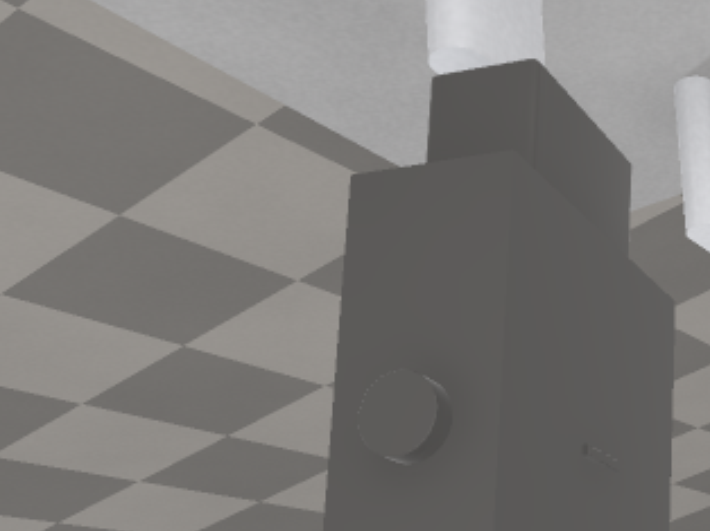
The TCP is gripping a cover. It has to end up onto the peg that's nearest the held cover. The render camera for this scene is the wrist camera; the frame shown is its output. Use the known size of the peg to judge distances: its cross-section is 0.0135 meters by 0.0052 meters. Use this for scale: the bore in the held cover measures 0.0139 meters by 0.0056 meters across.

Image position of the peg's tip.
(490,85)
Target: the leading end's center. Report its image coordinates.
(538,122)
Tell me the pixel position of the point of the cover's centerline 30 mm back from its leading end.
(523,429)
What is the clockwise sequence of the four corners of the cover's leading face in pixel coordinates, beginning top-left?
(427,74), (536,55), (634,164), (539,178)
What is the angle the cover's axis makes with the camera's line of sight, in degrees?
60°
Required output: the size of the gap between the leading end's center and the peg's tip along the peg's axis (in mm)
4 mm
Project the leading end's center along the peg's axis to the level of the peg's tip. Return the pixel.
(535,81)
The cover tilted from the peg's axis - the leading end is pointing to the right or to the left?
right
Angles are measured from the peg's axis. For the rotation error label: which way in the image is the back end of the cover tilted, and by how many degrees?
Left, 6°
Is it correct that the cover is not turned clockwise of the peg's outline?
No
